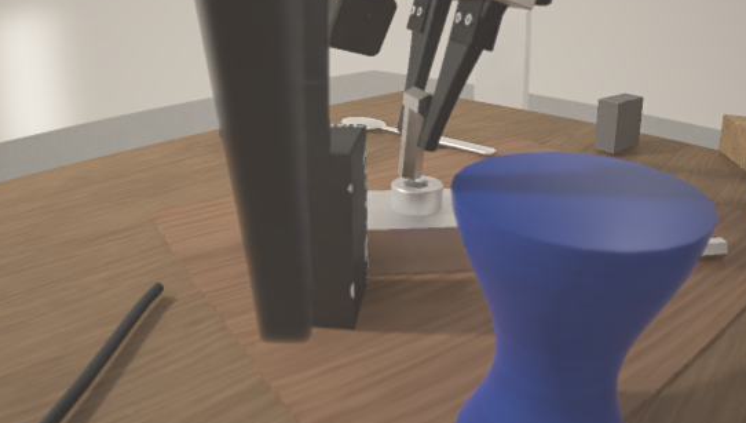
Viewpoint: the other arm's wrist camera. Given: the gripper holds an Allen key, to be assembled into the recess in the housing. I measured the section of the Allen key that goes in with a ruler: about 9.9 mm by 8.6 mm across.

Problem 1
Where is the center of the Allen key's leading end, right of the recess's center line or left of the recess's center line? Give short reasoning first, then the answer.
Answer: Bottom at [409, 176], recess at [417, 183]
Gap along the axis ≈ 3.0 mm
Pushed straight in, it lands at [409, 183]
Its miss has a component of 8.2 px left
Scale that way ≈ 2.41 px/mm
Offset = 8.2 / 2.41 = 3.4 mm
Answer: Left
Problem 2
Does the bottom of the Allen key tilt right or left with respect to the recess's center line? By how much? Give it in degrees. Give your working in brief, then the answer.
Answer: Bottom at [409, 176]
30 mm back along its center line: [417, 105]
If it were straight, that would be at [410, 105]
The difference has a component of 7.1 px right
At about 2.51 px/mm, that's 7.1 / 2.51 = 2.8 mm
Its upper end leans asin(2.8 / 30) = 5° that way, so its bottom points left
Answer: Left, 5 degrees
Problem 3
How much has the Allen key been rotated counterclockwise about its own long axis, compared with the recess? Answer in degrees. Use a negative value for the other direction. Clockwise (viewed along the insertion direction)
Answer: 14
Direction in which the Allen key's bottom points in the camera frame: [-0.08, 0.94, 0.32]
